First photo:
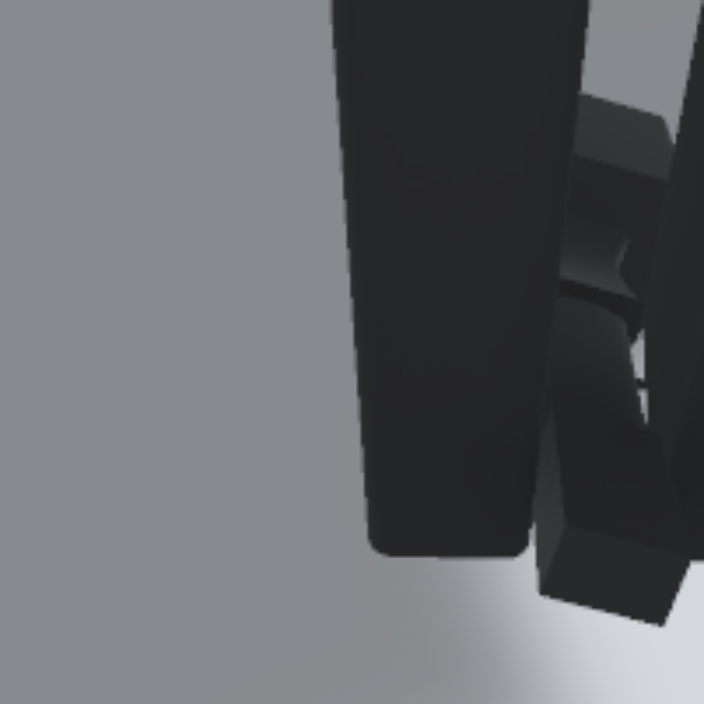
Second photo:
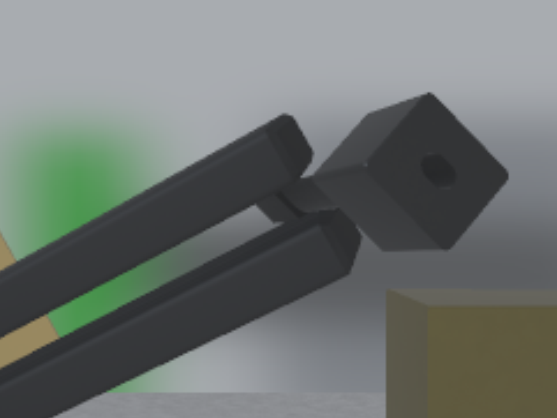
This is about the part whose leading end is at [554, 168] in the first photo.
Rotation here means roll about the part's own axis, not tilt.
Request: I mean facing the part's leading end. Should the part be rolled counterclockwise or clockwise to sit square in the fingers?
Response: Clockwise

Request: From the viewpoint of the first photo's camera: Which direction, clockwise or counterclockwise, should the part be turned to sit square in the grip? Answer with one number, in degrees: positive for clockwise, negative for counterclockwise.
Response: -15.5
